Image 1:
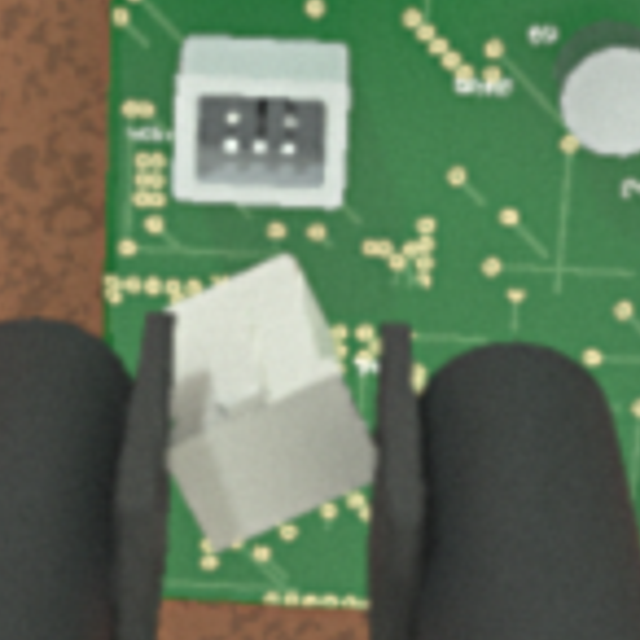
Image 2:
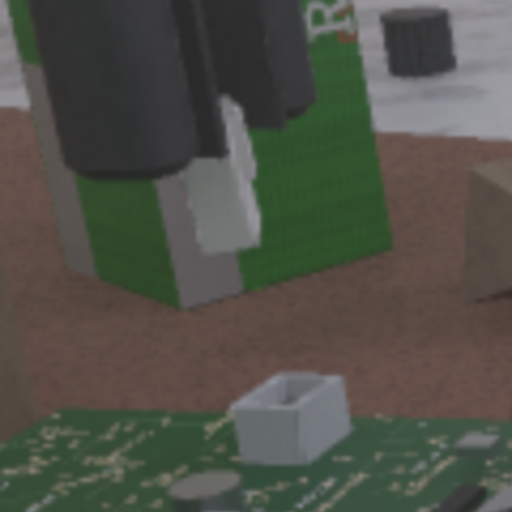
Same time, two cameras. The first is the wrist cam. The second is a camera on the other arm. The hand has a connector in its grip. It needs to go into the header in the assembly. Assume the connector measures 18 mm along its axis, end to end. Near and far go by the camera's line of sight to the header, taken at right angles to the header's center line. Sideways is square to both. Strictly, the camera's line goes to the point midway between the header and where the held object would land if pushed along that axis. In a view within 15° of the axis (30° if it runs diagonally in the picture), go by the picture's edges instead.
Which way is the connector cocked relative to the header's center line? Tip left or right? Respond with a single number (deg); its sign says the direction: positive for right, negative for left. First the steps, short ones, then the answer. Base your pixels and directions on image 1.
Tip at (245,323)
10 mm back along its center line: (261,399)
If it were straight, that would be at (239,399)
The difference has a component of 21.9 px right
At about 17.35 px/mm, that's 21.9 / 17.35 = 1.3 mm
Its back end leans asin(1.3 / 10) = 7° that way, so its tip points left
Final answer: -7
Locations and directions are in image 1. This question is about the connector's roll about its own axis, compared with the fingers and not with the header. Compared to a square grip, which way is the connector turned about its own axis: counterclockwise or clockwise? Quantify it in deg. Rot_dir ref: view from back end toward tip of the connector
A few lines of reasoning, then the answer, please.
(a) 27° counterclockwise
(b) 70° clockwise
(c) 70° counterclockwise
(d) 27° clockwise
Across its tip, its midline runs from (178,353) to (311,293)
Square in the fingers, that would run from (172,323) to (317,323)
So it's rolled about 27° counterclockwise
Final answer: a
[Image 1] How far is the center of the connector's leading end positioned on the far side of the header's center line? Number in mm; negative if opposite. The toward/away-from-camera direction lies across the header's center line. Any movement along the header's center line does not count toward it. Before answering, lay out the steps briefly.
Image 1: tip at (245,323), header at (260,141)
Image 2: tip at (232,238), header at (287,390)
Let g be the gap along the axis, d the offset away from image 1's camera, and s the offset to the right in image 1
s ≈ -0.1 mm
In image 1 it looks 11.2 mm out along the axis: 0.37 g + 0.93 d = 11.2
In image 2 it looks 20.8 mm out along the axis: 0.94 g + 0.2 d - 0.28 s = 20.8
Solving: g = 21.3 mm, d = 3.6 mm
Final answer: 3.6
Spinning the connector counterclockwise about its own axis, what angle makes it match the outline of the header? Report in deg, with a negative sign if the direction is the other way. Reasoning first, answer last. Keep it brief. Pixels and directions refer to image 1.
Across its tip, its midline runs from (178,353) to (311,293)
Matched to the header, that would run from (172,323) to (317,323)
So it's rolled about 27° counterclockwise
Final answer: -27
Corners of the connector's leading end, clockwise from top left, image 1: (156,311), (290,249), (332,336), (201,396)
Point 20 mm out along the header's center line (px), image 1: (251,260)
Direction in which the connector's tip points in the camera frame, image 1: [-0.10, -0.30, 0.95]
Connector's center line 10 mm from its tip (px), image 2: (212,167)
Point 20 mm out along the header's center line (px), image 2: (260,249)
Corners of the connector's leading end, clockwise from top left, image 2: (207,229), (261,220), (258,247), (202,256)
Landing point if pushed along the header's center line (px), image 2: (262,389)
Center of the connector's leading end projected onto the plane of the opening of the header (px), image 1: (255,189)
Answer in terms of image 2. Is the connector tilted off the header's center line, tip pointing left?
No
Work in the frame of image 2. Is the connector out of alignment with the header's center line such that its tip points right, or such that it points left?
Right
